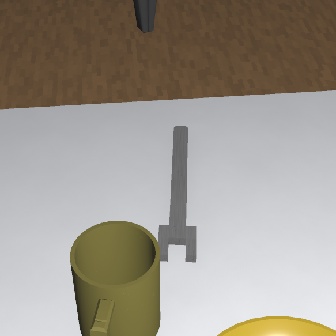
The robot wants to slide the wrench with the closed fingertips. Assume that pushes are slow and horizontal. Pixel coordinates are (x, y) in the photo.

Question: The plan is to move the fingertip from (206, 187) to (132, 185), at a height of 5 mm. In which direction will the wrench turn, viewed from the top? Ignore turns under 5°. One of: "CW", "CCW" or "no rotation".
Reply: CCW
